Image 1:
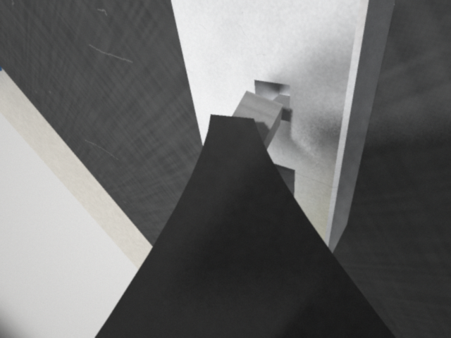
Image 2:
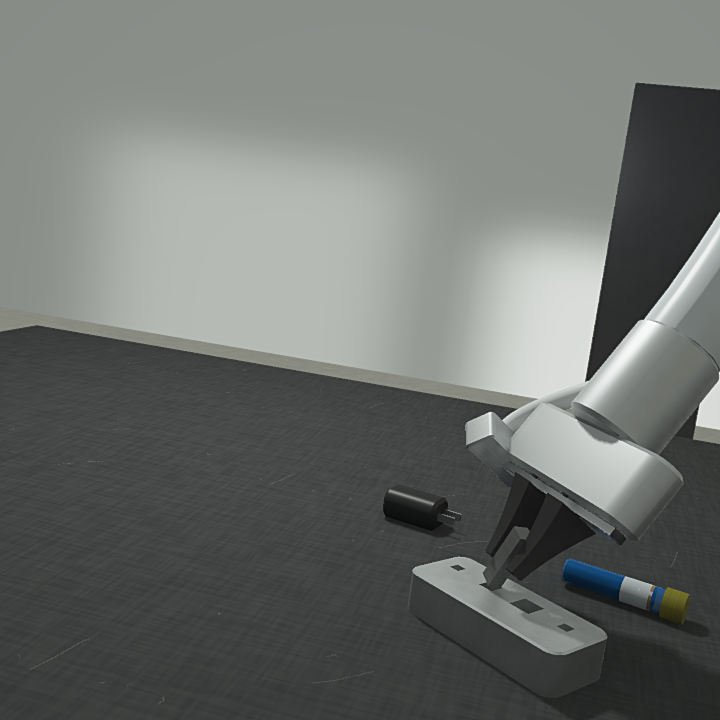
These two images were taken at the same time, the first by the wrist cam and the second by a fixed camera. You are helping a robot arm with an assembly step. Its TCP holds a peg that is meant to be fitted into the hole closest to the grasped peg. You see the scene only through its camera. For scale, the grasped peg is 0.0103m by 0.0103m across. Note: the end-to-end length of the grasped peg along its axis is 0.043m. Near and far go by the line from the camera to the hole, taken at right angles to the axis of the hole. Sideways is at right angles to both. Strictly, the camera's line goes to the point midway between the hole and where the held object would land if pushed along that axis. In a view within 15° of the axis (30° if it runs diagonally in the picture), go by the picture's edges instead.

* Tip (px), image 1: (264, 108)
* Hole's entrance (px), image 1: (271, 100)
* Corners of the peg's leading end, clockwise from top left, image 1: (246, 90), (283, 104), (280, 124), (247, 111)
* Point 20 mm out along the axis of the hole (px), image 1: (230, 136)
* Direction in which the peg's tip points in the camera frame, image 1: [0.47, -0.85, 0.25]
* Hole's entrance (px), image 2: (490, 586)
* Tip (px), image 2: (492, 579)
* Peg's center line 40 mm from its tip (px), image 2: (521, 536)
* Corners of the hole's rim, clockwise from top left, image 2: (478, 584), (490, 581), (502, 588), (491, 591)
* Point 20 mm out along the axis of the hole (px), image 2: (495, 556)
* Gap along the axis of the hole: 4.3 mm
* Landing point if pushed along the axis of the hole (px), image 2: (491, 586)
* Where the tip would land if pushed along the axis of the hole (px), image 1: (271, 101)
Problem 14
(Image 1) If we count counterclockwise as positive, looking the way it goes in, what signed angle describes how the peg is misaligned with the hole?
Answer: -18°
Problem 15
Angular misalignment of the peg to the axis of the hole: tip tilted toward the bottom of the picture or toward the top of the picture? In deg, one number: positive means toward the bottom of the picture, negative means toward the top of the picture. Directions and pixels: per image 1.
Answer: -18
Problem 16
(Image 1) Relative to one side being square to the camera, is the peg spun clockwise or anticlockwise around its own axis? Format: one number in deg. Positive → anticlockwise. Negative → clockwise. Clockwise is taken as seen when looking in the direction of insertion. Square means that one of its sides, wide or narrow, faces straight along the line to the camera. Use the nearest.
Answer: 13
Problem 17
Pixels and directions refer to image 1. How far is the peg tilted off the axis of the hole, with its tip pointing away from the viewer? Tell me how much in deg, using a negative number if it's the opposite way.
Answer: -19
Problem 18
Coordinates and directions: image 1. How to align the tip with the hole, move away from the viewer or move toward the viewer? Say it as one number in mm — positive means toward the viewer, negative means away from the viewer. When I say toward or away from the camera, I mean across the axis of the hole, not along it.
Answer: 0.1
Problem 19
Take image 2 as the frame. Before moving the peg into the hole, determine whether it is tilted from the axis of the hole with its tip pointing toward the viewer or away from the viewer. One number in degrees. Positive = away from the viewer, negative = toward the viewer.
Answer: 17
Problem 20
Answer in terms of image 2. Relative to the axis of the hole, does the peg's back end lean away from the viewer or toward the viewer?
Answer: Toward
